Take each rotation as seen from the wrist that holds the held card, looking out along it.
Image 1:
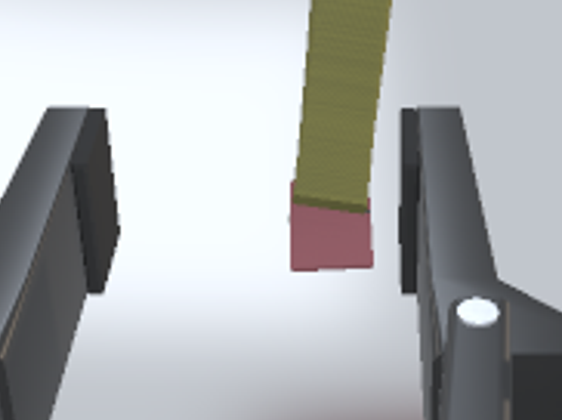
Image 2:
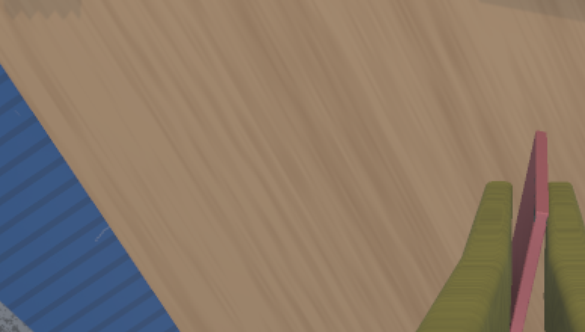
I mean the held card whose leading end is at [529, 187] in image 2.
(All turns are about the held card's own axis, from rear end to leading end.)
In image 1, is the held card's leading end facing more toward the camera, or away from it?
Toward

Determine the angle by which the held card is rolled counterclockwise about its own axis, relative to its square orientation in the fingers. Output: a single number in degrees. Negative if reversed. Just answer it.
-10

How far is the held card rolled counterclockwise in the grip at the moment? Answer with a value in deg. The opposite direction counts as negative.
-10
